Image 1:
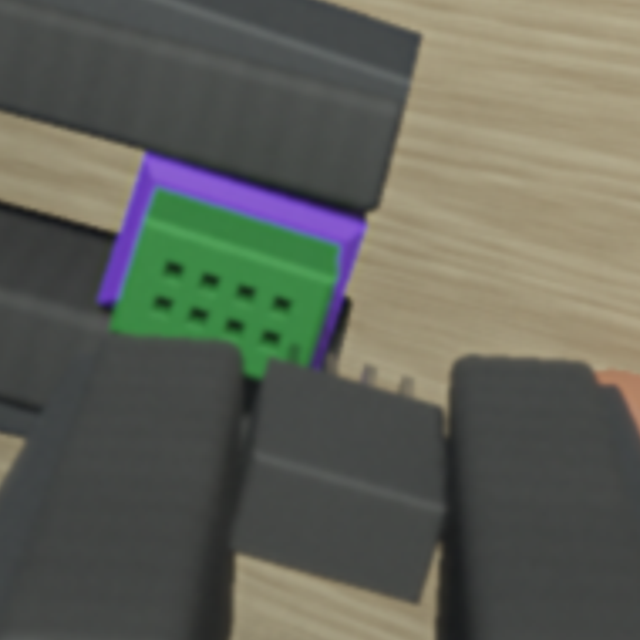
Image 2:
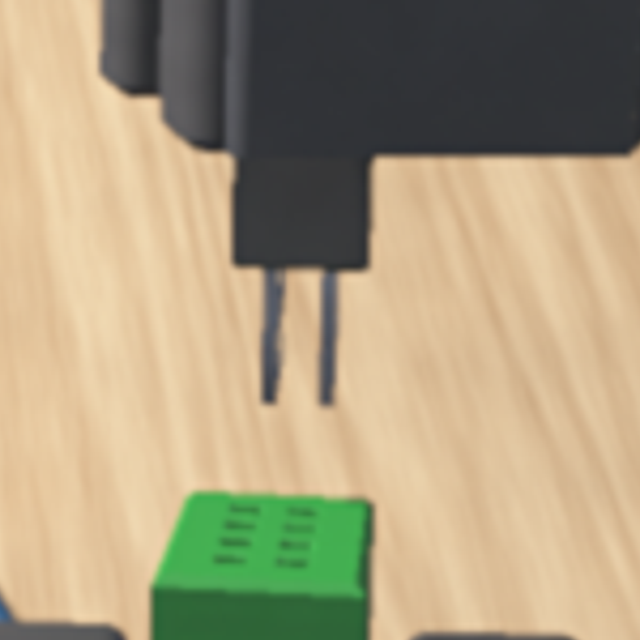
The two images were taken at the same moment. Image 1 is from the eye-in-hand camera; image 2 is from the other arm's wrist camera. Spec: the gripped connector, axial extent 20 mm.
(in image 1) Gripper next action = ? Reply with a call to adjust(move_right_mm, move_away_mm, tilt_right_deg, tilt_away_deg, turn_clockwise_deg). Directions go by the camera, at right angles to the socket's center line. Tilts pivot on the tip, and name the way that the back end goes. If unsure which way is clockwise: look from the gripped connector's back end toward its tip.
adjust(-8.8, -2.2, 0, 0, 2)
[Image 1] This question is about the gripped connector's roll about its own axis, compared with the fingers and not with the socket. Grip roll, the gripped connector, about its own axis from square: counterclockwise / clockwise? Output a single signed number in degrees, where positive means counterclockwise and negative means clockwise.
-13
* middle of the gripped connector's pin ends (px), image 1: (345, 382)
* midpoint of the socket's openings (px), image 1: (221, 307)
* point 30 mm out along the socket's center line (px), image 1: (173, 518)
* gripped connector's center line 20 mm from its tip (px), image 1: (336, 531)
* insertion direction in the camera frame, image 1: [0.05, -0.16, 0.99]
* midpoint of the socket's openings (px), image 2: (269, 533)
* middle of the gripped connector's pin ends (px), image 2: (299, 384)
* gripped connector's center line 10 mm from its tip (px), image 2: (305, 166)
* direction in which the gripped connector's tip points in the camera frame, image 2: [-0.02, 0.99, 0.12]
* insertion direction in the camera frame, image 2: [-0.02, 0.99, 0.12]
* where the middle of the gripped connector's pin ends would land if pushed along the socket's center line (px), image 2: (297, 479)
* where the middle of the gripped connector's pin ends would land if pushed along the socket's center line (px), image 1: (346, 356)
